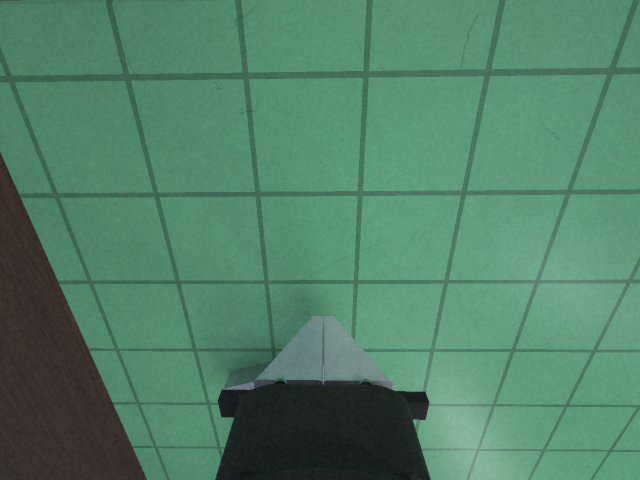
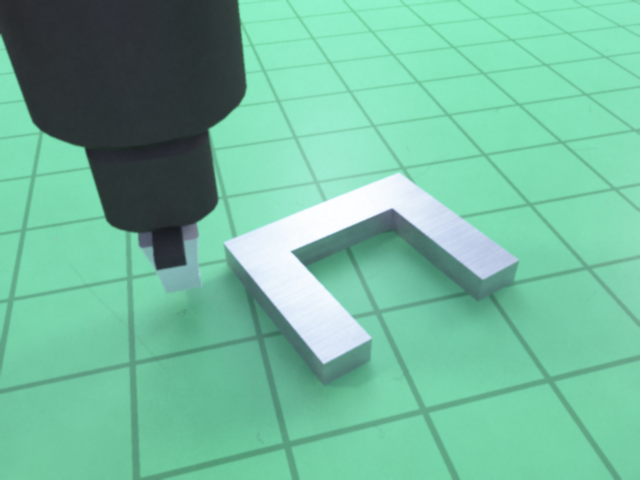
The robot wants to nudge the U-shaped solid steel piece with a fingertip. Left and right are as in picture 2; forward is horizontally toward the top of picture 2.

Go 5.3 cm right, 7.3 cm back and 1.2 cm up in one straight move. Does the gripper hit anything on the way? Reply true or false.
false
